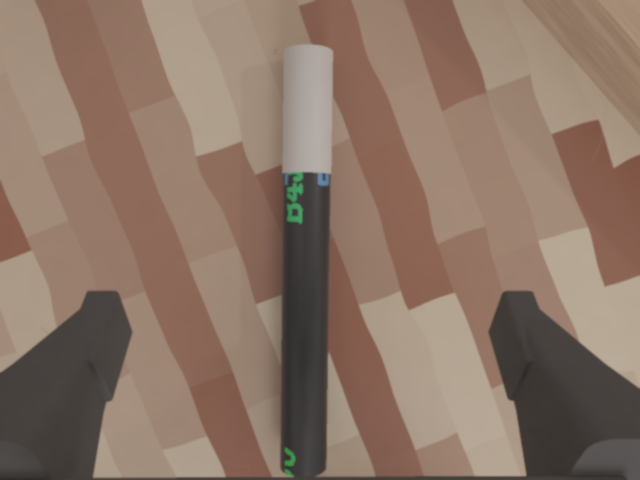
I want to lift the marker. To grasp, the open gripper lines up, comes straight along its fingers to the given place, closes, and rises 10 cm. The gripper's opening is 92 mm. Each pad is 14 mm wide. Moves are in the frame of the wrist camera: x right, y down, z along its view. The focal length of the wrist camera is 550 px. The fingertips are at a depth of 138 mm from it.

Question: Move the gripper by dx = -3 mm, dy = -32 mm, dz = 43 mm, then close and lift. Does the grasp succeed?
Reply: Yes.

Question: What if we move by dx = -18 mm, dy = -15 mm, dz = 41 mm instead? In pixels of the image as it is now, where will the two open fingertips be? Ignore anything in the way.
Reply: (114, 249) and (398, 250)

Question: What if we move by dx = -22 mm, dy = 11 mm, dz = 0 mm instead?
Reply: (36, 355) and (404, 354)

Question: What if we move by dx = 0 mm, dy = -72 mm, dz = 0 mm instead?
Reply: (126, 21) and (494, 24)
